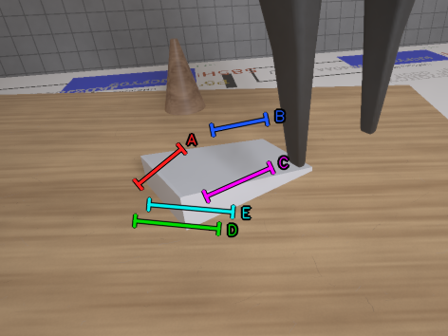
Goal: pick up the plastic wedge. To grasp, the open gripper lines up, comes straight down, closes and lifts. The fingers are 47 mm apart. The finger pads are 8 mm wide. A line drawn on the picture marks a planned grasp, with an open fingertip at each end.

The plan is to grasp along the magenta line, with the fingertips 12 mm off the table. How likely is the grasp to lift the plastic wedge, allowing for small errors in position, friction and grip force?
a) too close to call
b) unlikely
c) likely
b
